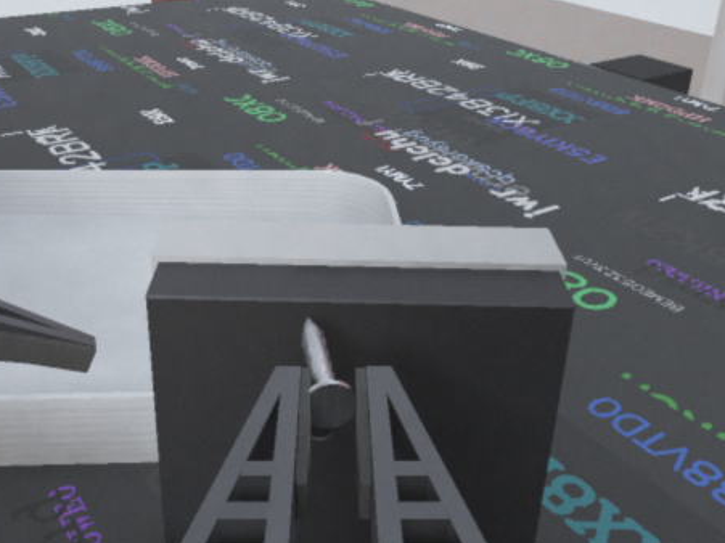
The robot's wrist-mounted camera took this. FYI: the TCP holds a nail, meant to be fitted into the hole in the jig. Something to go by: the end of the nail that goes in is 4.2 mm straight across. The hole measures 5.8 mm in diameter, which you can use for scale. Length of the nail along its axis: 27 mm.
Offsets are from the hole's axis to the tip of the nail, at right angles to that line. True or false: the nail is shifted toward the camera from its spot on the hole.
True

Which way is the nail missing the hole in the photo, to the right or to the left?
It's missing it to the left.

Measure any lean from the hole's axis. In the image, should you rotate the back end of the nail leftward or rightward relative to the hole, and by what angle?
Leftward, 9°
